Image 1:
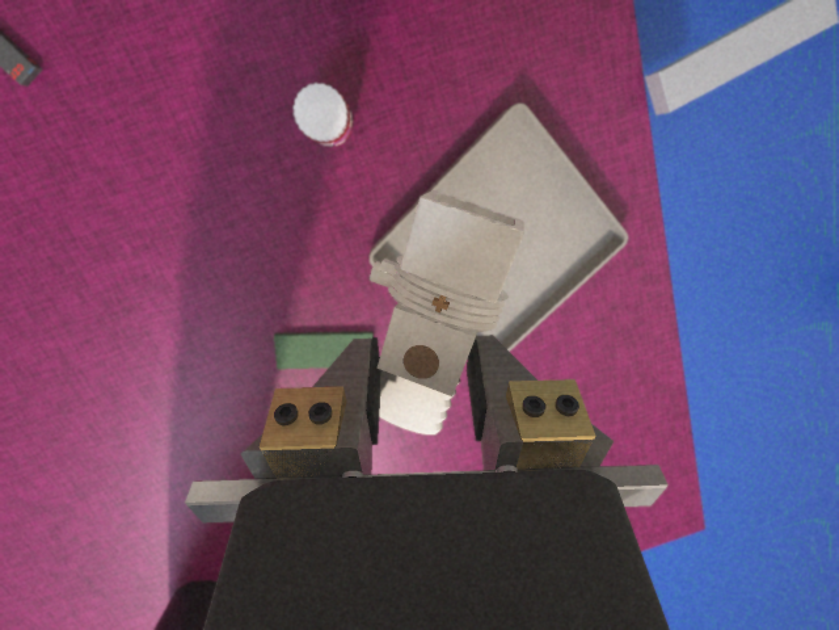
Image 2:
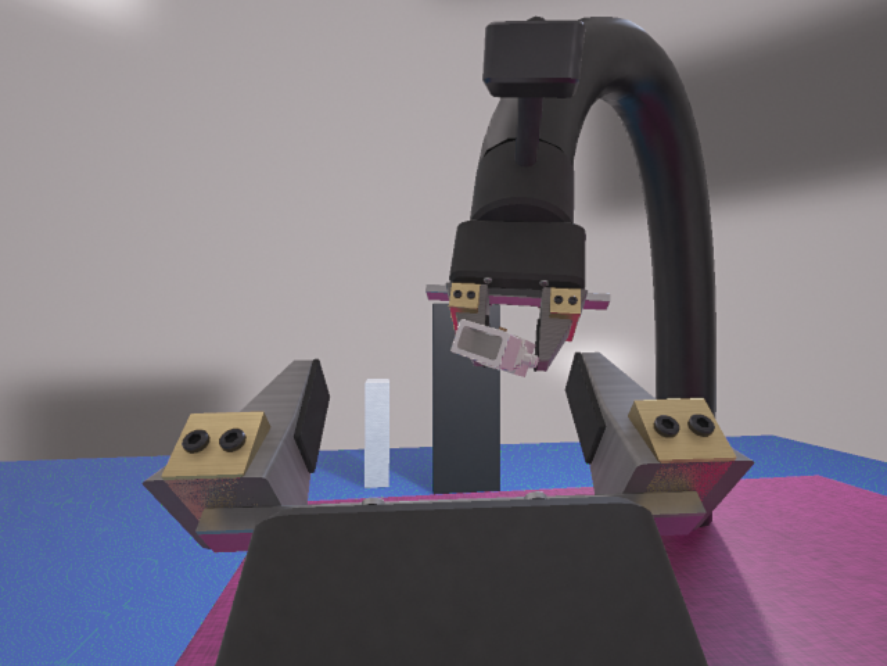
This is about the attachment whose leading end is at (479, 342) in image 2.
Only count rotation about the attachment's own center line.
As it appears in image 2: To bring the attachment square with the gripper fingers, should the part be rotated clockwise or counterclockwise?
counterclockwise
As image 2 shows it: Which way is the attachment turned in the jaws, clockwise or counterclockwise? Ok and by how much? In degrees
15° clockwise
